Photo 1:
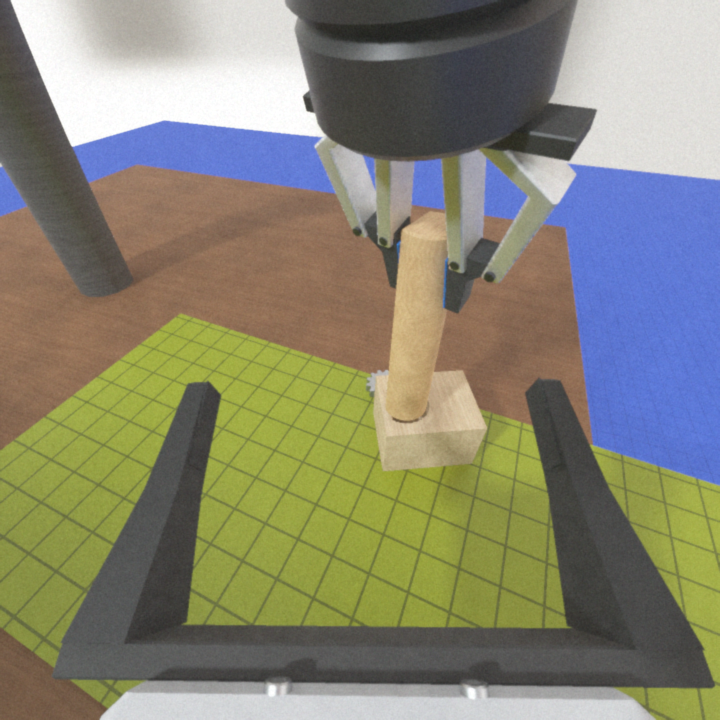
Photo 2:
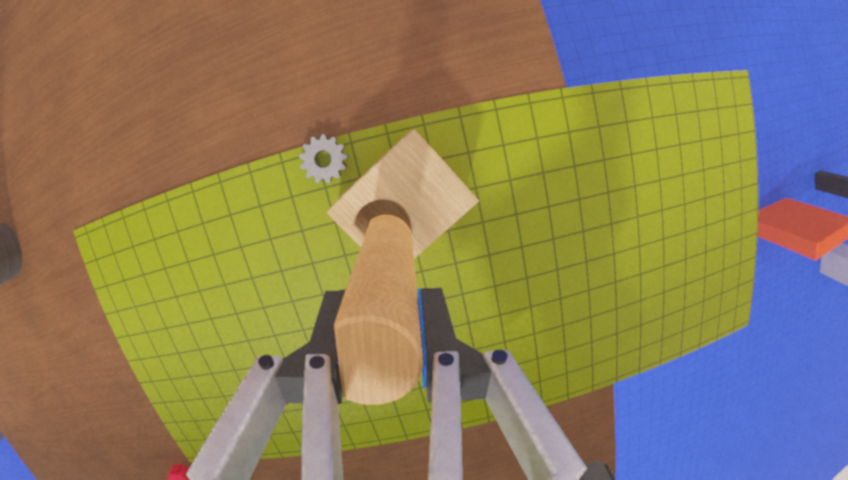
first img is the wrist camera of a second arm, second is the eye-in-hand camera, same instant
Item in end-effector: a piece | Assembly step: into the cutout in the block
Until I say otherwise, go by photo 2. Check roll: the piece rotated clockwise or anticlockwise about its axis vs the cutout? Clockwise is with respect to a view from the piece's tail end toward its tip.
clockwise

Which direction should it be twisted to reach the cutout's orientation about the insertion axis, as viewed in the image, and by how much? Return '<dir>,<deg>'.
counterclockwise,42

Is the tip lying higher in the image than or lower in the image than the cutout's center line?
lower

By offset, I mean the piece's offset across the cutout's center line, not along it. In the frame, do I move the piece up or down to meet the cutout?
up

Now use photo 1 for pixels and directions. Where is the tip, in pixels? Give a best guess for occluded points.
[404, 404]

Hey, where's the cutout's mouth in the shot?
[404, 403]

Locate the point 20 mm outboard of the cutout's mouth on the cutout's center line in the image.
[407, 385]

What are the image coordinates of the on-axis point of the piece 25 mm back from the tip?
[408, 379]

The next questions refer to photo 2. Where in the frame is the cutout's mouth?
[382, 228]

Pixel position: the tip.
[386, 239]

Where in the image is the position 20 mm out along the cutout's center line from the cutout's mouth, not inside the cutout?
[380, 237]

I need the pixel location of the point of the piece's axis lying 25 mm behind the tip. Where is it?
[384, 252]

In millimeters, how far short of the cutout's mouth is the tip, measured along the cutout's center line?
6.2 mm

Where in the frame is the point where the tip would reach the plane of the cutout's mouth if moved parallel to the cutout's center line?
[386, 236]

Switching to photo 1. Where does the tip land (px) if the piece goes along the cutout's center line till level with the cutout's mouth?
[403, 409]

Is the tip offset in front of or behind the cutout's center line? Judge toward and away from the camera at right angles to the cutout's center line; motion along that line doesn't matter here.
in front

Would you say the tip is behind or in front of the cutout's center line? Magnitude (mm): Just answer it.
6.0 mm in front
